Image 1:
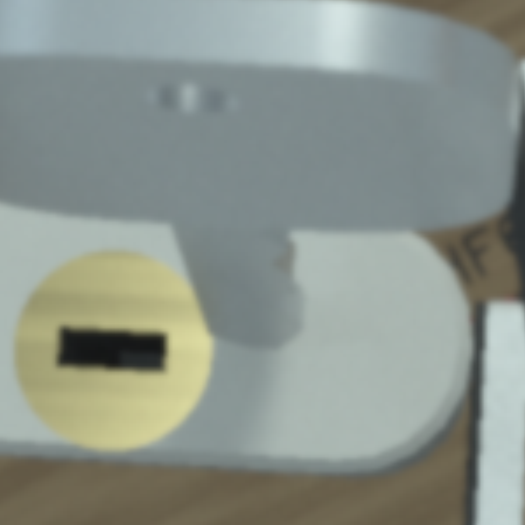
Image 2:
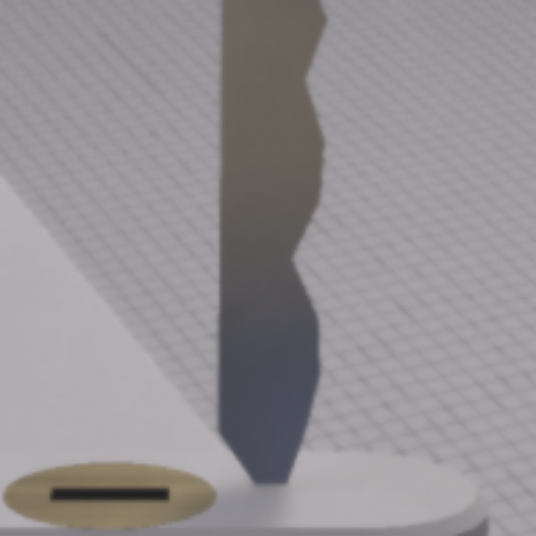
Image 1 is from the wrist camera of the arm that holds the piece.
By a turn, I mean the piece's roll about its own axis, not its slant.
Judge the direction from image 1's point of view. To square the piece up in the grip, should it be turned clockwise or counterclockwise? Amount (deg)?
5° counterclockwise
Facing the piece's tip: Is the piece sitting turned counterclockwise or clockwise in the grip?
Counterclockwise
